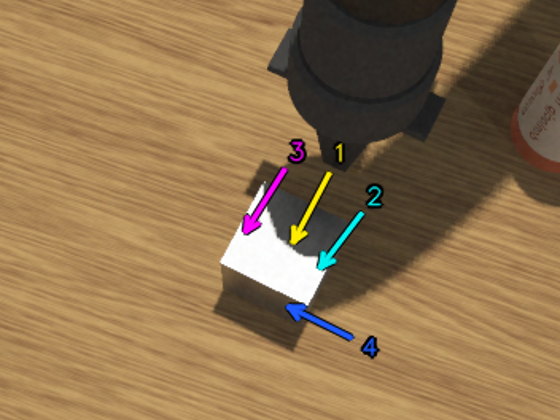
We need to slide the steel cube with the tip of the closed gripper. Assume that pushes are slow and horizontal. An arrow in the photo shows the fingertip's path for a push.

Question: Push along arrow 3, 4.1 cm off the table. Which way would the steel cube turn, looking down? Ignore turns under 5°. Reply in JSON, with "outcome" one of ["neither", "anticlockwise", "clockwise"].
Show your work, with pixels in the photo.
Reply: The push goes from [284, 170] to [246, 231].
In the photo, it goes mostly down.
The center of mass is at [283, 257]. Projected to the push's height, it's at [284, 249].
The push's line passes left of the center of mass.
Pushing down, left of the center of mass, turns it counterclockwise.
Answer: {"outcome": "anticlockwise"}
